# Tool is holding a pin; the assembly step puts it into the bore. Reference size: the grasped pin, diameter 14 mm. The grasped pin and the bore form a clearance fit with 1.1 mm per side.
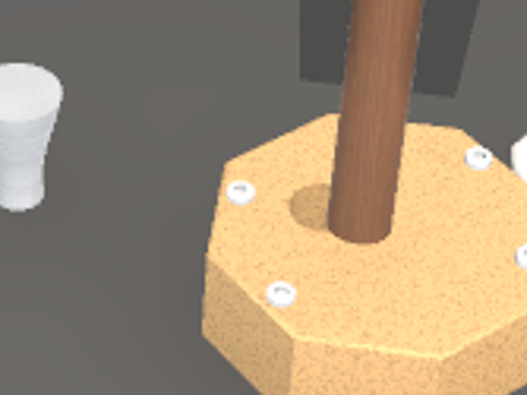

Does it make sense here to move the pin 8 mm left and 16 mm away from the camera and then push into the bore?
Not yet. Swing the pin's top 8° toward the camera, pivoting on its lower end. Then make that move, and push it straight in.
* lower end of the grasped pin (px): (358, 225)
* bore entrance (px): (325, 207)
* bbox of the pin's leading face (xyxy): [326, 206, 391, 244]
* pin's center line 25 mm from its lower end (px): (371, 128)
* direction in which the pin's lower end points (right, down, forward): [-0.01, 0.82, 0.57]
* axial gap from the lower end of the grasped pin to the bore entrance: 11 mm
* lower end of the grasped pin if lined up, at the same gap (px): (329, 172)
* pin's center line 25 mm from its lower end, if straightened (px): (370, 138)
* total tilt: 8°
